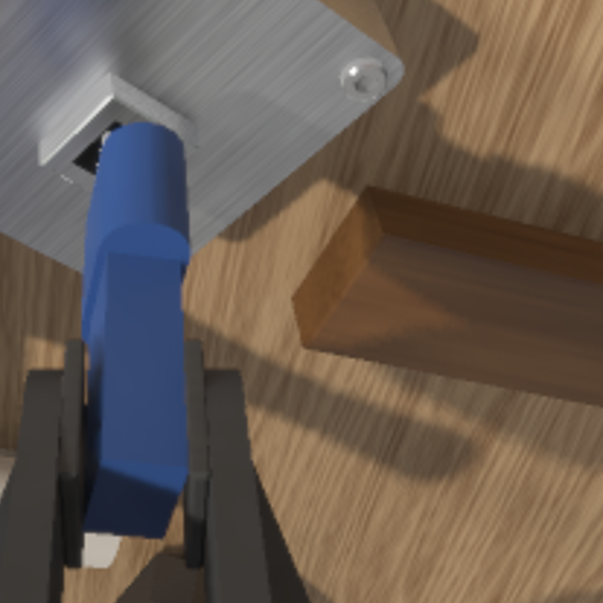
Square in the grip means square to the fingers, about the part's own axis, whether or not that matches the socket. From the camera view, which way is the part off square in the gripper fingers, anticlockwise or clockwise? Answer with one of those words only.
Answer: clockwise
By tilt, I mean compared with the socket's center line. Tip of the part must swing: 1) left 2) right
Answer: 1
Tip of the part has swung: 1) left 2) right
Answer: 2
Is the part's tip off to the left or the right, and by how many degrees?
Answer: The right, 4°
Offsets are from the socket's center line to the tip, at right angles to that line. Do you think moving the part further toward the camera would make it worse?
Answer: Yes
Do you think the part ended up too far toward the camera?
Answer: Yes
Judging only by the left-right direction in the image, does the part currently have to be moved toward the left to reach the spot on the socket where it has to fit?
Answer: Yes
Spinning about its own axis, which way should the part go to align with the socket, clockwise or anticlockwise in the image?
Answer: It should go clockwise.
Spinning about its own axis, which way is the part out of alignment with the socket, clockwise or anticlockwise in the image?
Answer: It's out anticlockwise.
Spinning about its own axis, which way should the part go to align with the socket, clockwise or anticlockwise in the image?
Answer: It should go clockwise.
